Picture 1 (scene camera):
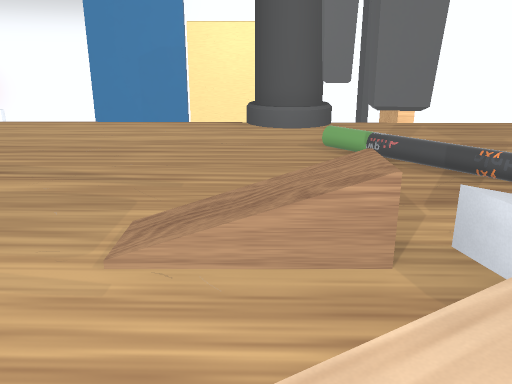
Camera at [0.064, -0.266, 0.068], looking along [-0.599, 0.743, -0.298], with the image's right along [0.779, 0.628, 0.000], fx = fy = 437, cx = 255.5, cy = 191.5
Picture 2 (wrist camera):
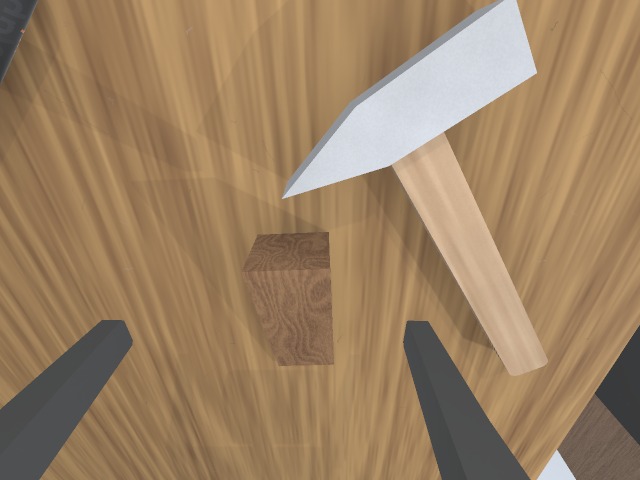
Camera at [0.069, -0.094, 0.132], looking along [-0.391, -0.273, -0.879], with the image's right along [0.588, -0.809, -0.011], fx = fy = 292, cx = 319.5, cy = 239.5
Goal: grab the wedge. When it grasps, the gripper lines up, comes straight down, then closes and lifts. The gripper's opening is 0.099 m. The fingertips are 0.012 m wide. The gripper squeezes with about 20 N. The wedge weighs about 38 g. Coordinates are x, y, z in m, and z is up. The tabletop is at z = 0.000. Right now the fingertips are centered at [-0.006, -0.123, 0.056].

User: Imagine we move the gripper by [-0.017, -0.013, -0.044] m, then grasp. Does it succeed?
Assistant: Yes.

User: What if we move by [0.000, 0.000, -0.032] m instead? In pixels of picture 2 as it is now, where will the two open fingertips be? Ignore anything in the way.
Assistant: [170, 277] and [387, 277]

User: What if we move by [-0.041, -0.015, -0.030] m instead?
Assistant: [165, 346] and [355, 347]

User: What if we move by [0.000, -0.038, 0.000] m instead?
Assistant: [224, 373] and [476, 374]

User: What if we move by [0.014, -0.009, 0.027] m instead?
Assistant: [118, 391] and [492, 393]
